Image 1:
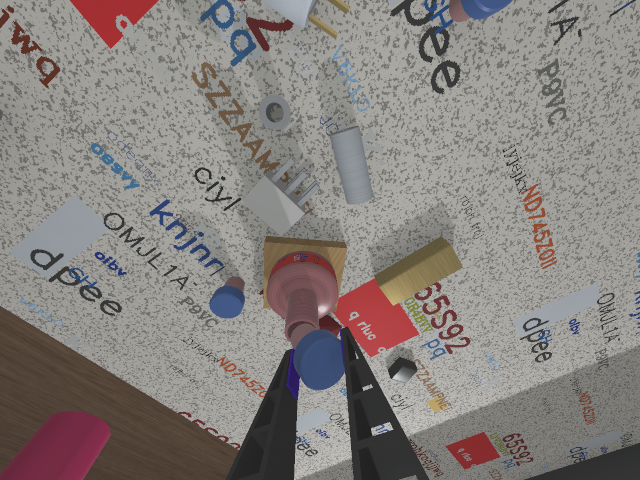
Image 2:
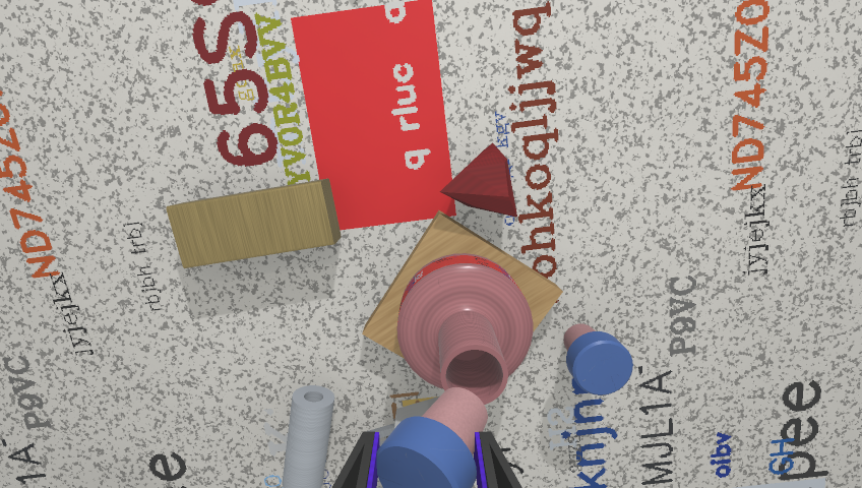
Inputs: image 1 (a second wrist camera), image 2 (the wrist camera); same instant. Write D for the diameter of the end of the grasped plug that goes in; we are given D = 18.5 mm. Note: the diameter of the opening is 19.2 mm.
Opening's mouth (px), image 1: (302, 332)
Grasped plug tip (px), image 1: (303, 336)
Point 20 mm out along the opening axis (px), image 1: (301, 359)
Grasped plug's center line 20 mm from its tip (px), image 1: (316, 353)
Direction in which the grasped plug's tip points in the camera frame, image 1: [-0.40, -0.06, 0.91]
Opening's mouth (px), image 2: (474, 376)
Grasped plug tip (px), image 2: (463, 409)
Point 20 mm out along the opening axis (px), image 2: (481, 409)
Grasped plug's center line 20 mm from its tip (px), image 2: (434, 454)
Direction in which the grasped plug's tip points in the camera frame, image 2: [0.47, -0.34, 0.81]
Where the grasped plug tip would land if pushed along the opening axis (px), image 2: (461, 391)
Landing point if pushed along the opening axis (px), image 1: (303, 324)
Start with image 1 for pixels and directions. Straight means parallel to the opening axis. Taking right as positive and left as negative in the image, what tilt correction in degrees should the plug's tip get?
20°
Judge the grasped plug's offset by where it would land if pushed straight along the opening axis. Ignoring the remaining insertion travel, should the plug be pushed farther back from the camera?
Yes.
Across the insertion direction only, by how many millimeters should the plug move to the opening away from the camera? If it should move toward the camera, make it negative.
+7 mm
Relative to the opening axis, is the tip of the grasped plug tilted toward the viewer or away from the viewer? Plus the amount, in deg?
22 deg away
